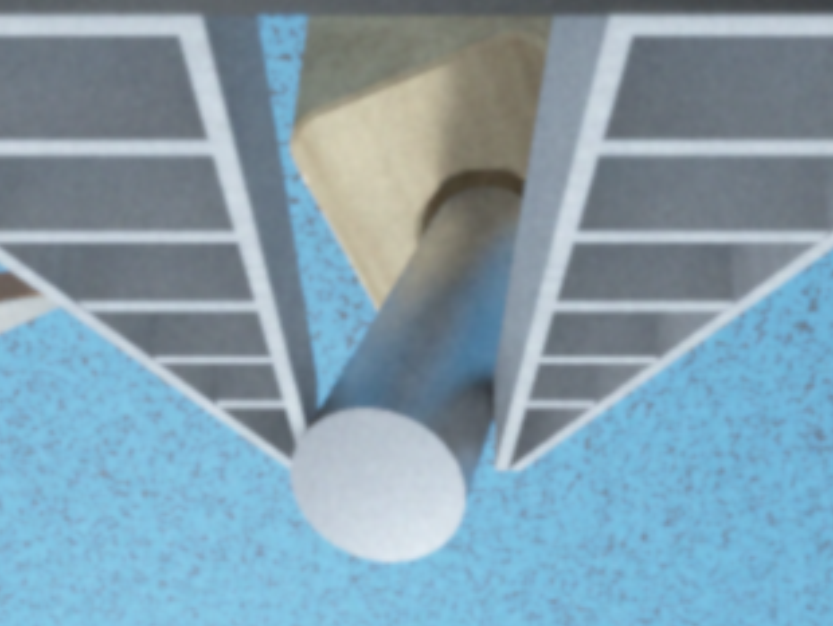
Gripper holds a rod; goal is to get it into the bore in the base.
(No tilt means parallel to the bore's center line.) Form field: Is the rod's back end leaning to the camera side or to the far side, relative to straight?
The back end leans 15° to the camera side.
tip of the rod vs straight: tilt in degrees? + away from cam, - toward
+15°
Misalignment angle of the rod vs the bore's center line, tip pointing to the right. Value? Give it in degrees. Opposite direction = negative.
11
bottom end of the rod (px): [488, 245]
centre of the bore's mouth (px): [484, 228]
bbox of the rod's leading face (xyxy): [429, 186, 548, 301]
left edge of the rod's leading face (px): [429, 247]
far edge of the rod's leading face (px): [490, 301]
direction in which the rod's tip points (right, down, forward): [0.22, -0.52, 0.83]
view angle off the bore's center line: 33 degrees
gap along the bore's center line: 6 mm
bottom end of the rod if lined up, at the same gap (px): [486, 248]
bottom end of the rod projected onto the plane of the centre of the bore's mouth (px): [486, 226]
